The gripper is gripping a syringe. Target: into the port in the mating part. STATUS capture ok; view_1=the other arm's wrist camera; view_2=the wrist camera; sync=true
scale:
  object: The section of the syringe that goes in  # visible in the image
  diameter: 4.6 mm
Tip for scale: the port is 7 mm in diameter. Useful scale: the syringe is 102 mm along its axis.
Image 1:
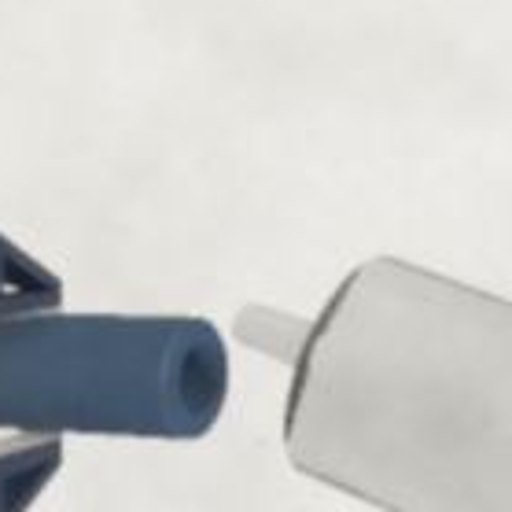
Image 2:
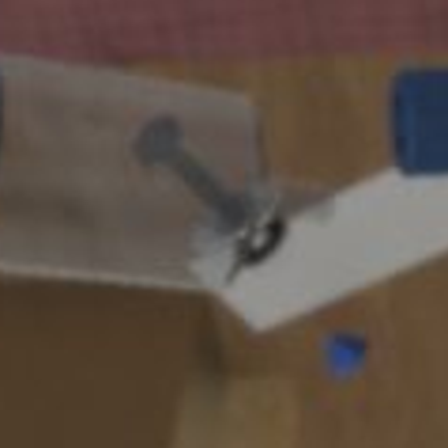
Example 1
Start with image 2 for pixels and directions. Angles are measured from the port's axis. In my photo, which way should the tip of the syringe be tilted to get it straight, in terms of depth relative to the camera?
Toward the camera
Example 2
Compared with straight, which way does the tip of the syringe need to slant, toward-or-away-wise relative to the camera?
Toward the camera
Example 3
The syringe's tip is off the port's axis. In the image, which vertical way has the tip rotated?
Down
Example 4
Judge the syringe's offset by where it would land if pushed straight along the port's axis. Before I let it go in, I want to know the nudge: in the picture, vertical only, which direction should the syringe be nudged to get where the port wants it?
Up
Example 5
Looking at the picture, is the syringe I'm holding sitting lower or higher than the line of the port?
lower
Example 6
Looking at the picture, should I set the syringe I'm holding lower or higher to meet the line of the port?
higher
